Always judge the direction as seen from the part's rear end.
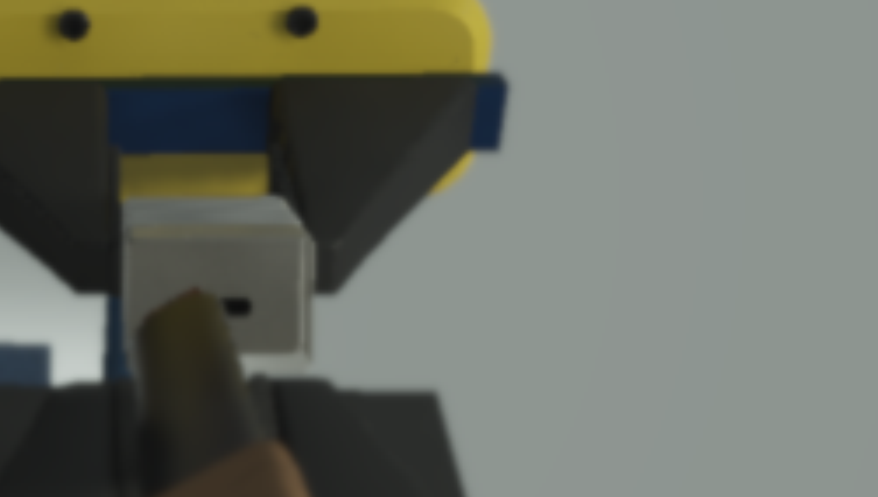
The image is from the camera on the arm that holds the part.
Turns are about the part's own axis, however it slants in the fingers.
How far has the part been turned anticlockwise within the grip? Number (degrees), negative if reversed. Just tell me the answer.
31

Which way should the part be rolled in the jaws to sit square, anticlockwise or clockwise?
Clockwise

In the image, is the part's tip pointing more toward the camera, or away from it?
Away
